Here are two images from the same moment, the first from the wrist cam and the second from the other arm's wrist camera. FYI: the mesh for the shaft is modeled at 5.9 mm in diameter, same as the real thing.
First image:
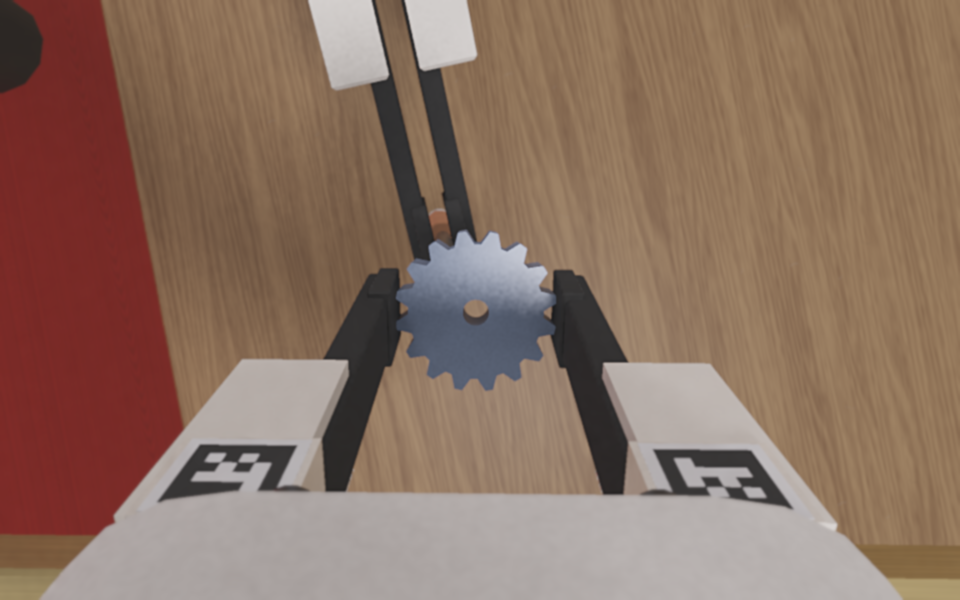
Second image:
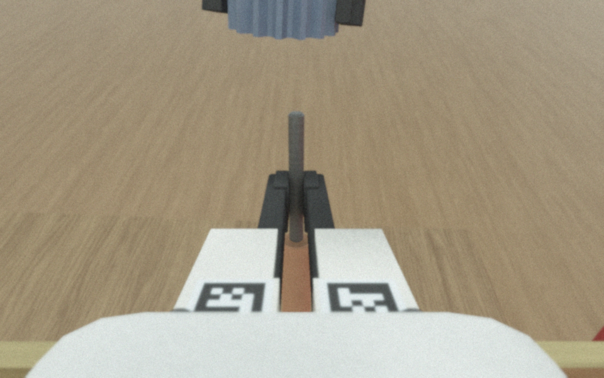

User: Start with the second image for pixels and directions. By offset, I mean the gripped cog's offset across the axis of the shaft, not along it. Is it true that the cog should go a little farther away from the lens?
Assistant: No

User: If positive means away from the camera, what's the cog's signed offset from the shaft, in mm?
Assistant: +10.0 mm

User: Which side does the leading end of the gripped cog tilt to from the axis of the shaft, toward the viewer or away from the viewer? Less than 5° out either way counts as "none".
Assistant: none

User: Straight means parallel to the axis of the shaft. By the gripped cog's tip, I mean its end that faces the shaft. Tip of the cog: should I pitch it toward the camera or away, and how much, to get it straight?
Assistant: Toward, 4°

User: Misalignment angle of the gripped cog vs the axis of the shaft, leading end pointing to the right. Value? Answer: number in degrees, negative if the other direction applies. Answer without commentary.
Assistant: -3

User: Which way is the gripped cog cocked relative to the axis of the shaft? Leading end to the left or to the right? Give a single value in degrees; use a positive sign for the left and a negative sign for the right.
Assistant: 3

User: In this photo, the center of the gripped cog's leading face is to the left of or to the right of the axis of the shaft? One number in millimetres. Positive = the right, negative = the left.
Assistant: -4.4
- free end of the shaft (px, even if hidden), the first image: (447, 257)
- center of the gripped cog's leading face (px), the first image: (475, 304)
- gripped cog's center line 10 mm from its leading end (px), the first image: (475, 310)
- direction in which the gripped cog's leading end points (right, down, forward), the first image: [0.01, -0.14, 0.99]
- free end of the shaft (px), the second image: (296, 112)
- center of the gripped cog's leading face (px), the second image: (283, 28)
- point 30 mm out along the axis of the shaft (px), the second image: (296, 21)
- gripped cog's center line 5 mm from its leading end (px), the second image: (283, 13)
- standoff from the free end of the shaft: 27.0 mm
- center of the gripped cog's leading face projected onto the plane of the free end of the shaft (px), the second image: (284, 105)
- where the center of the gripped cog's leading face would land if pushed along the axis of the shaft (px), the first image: (469, 286)

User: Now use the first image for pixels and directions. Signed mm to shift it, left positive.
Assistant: 6.5 mm
